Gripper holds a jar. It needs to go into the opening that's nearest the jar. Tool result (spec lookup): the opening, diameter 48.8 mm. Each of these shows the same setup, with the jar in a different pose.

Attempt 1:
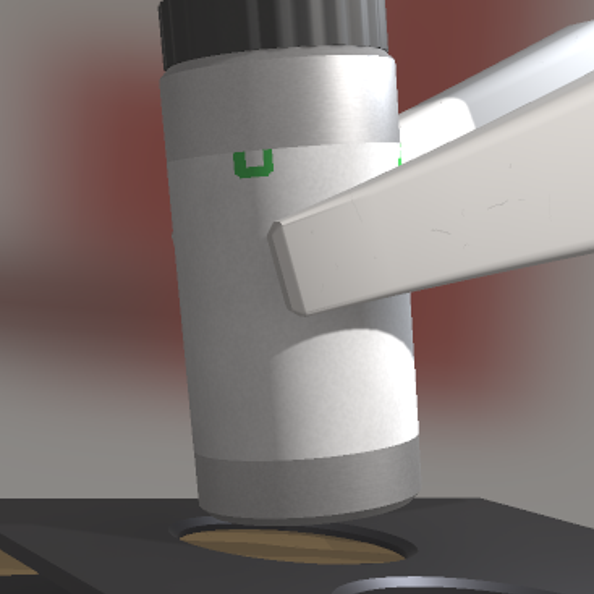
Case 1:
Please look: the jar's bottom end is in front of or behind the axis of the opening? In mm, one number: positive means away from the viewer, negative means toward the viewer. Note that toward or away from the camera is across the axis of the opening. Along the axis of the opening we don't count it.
-1.3

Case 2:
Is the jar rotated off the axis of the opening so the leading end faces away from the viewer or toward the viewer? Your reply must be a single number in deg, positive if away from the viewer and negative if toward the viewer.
+3

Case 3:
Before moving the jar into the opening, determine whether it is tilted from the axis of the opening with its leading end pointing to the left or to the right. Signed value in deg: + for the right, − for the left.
+9

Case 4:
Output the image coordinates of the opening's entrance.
x=293, y=537

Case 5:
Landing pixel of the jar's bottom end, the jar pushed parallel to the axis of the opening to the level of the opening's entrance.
x=307, y=540

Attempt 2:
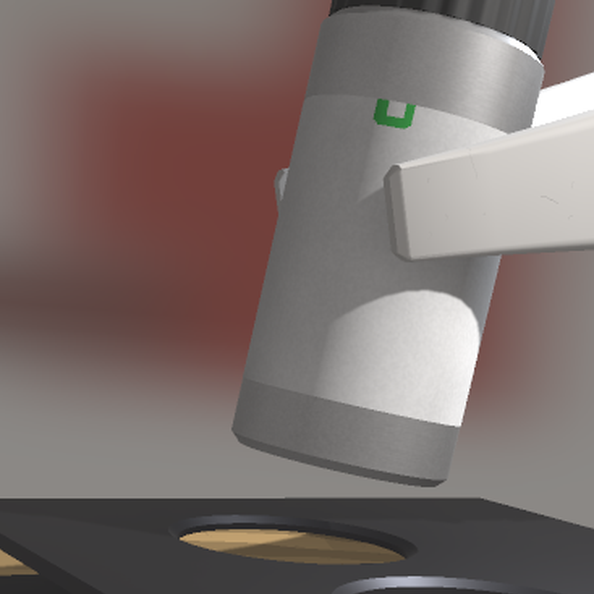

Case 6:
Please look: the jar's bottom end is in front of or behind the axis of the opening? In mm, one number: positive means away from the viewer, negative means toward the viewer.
+2.7

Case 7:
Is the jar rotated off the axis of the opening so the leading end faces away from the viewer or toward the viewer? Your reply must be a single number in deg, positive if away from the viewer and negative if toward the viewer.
-2

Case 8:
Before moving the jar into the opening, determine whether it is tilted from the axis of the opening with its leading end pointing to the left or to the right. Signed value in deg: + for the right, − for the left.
-8

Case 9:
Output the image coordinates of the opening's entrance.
x=293, y=537

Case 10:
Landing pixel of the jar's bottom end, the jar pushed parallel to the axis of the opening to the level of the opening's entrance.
x=330, y=538

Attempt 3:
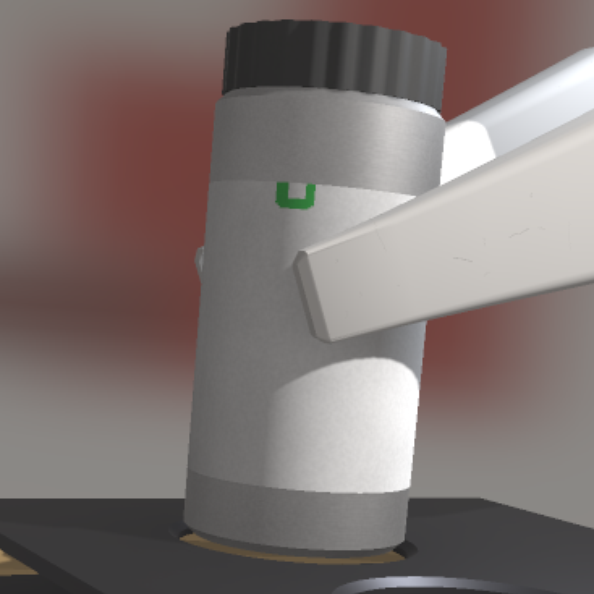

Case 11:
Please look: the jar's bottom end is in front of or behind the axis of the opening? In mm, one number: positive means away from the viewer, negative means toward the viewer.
0.0

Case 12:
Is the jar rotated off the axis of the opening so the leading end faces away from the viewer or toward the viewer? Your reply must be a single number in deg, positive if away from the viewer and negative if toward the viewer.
0

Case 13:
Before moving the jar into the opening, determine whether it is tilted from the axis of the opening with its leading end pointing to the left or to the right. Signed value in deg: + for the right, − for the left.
0

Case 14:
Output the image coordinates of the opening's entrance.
x=293, y=537

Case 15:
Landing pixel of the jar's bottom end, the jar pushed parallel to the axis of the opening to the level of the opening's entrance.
x=293, y=537

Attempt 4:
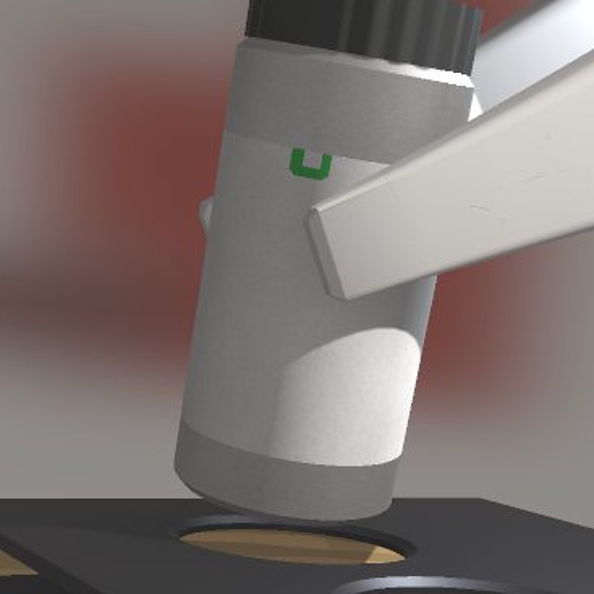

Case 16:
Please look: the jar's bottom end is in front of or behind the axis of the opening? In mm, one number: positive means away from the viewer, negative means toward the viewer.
+2.7

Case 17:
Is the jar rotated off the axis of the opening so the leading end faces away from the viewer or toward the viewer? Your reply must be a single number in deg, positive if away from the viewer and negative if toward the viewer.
+9

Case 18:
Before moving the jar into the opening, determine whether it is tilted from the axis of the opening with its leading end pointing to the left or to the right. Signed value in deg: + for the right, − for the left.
-5

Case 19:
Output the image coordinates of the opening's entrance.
x=293, y=537

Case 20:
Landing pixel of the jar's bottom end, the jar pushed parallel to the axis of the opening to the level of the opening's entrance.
x=277, y=534

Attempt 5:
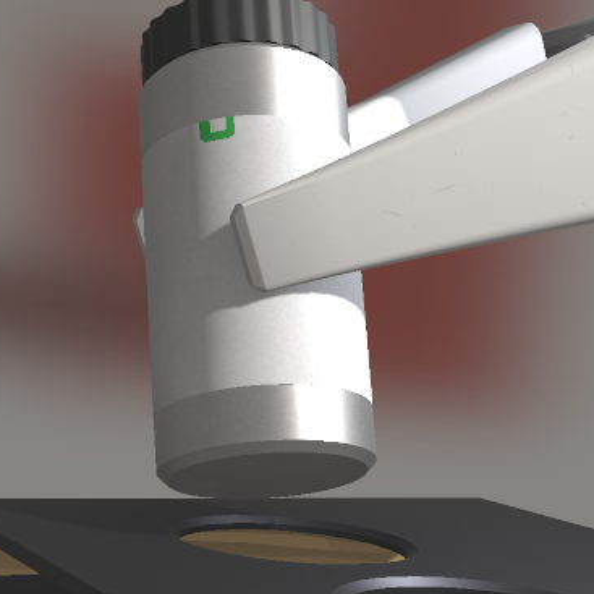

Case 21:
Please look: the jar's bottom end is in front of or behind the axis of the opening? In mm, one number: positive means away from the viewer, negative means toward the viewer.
+1.9

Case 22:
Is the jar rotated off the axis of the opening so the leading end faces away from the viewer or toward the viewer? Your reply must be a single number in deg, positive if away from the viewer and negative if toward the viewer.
-21

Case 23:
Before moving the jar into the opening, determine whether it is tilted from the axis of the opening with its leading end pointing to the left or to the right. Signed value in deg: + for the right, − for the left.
+9

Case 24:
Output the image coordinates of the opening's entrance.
x=293, y=537

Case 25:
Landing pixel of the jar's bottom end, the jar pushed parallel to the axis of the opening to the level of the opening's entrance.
x=262, y=533

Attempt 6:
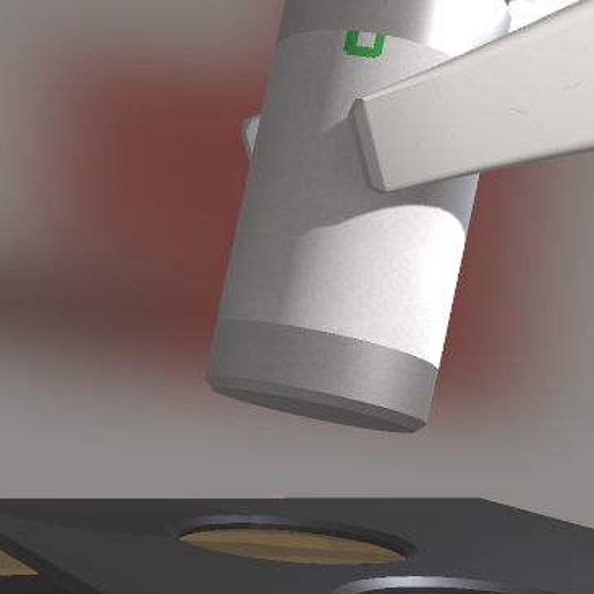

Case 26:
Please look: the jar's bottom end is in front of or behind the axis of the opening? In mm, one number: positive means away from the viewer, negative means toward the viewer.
-2.5

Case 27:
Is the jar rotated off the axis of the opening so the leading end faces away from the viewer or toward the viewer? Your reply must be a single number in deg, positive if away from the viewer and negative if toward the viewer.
-9

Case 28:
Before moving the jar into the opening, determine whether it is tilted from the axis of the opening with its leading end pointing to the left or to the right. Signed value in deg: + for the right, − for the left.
-7

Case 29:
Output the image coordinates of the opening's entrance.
x=293, y=537

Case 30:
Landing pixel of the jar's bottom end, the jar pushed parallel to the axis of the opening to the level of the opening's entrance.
x=301, y=540

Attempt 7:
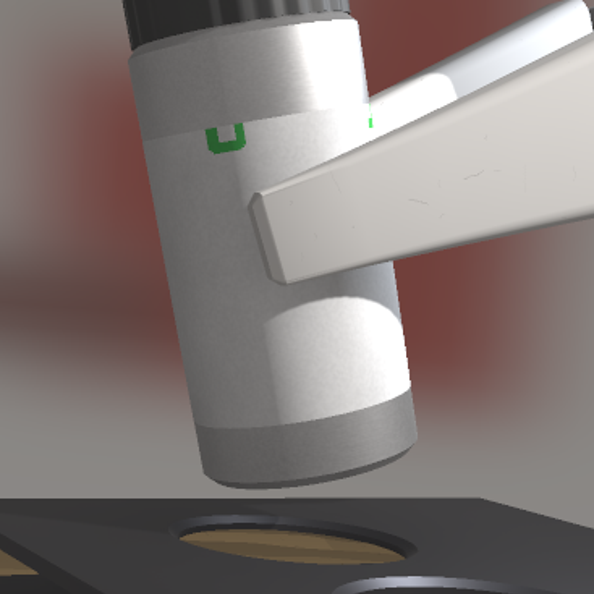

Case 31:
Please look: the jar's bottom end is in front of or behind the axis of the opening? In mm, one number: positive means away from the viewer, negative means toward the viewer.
+7.8

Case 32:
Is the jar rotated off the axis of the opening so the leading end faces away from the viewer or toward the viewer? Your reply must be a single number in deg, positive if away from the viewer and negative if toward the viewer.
+6

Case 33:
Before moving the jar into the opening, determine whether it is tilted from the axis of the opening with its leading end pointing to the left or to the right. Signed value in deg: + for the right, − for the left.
+14

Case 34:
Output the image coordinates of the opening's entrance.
x=293, y=537

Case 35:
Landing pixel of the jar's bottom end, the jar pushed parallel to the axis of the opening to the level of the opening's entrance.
x=305, y=532

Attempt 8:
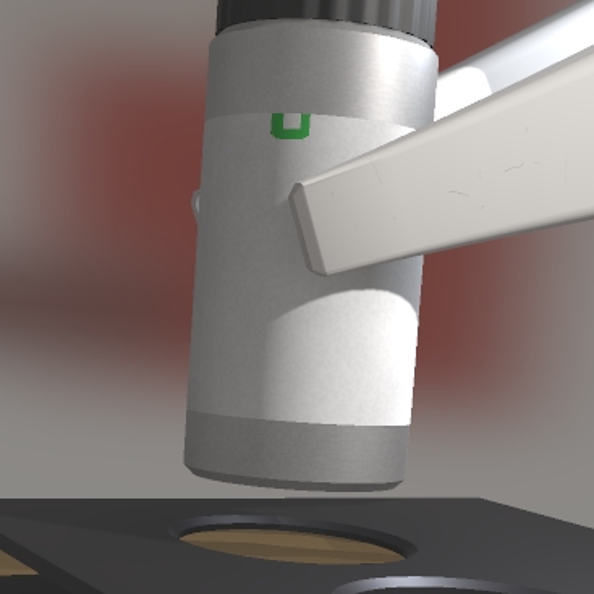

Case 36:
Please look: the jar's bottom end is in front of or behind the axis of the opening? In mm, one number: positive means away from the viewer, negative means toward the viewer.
+0.3

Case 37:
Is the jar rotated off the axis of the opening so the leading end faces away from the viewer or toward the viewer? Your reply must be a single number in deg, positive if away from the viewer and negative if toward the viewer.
-2

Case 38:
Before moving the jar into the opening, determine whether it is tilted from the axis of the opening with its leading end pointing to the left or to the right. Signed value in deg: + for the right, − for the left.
+1

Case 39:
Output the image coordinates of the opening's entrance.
x=293, y=537

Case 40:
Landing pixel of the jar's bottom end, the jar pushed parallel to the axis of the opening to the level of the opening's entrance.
x=288, y=537
